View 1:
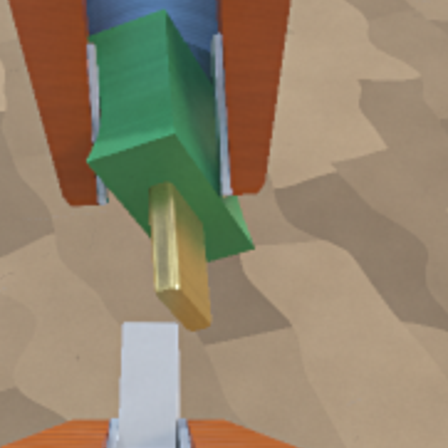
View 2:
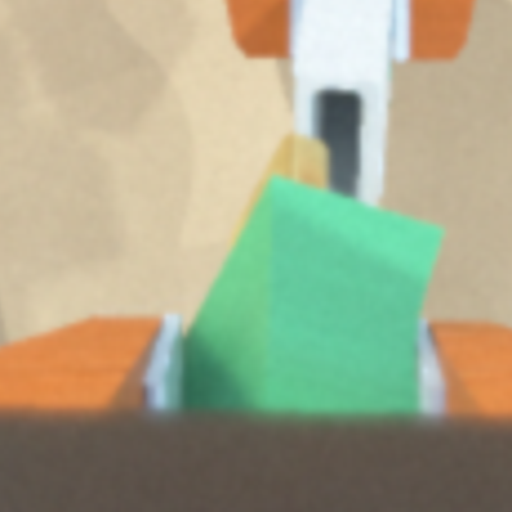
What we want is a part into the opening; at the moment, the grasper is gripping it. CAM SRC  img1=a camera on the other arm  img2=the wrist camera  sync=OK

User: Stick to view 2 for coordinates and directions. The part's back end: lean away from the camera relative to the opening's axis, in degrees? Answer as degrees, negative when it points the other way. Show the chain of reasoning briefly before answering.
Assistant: Tip at [277, 192]
20 mm back along its center line: [273, 344]
If it were straight, that would be at [254, 336]
The difference has a component of 6.9 px away from the camera
At about 8.19 px/mm, that's 6.9 / 8.19 = 0.8 mm
Its back end leans asin(0.8 / 20) = 2° that way, so its tip points toward the camera
Final answer: 2
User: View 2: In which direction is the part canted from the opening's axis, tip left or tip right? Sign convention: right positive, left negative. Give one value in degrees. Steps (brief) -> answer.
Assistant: Tip at [277, 192]
20 mm back along its center line: [273, 344]
If it were straight, that would be at [254, 336]
The difference has a component of 19.6 px right
At about 11.25 px/mm, that's 19.6 / 11.25 = 1.7 mm
Its back end leans asin(1.7 / 20) = 5° that way, so its tip points left
Final answer: -5
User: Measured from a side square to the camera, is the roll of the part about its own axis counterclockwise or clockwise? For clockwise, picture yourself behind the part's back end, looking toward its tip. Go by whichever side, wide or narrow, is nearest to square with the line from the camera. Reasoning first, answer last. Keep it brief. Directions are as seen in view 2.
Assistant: Across its tip, its midline runs from [256, 185] to [298, 198]
Square to the camera, that would run from [255, 191] to [299, 192]
So it's rolled about 21° clockwise
Final answer: Clockwise
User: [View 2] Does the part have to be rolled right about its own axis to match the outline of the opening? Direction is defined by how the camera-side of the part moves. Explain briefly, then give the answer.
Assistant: Across its tip, its midline runs from [256, 185] to [298, 198]
Matched to the opening, that would run from [255, 191] to [299, 192]
So it's rolled about 22° right
Final answer: No
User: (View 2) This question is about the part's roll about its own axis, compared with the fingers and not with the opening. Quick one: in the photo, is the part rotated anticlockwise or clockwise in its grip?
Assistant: It's rotated clockwise in its grip.
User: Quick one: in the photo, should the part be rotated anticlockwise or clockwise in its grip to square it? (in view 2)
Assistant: It should be rotated anticlockwise in its grip.
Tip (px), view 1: [184, 310]
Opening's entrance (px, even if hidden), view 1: [152, 349]
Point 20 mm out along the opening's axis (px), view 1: [155, 243]
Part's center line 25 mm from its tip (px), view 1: [174, 186]
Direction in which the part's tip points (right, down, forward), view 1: [0.05, 0.89, -0.45]
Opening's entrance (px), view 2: [335, 159]
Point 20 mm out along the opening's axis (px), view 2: [317, 296]
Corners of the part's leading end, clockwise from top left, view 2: [287, 129], [329, 142], [268, 251], [227, 239]
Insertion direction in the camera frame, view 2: [0.09, -0.65, 0.76]
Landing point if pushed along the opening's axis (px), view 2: [284, 148]
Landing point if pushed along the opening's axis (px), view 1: [183, 346]
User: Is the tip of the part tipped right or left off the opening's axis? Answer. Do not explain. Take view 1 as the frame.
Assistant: Right
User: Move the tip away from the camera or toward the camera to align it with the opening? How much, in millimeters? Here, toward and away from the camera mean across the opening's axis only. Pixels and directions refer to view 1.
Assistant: 1.1 mm away
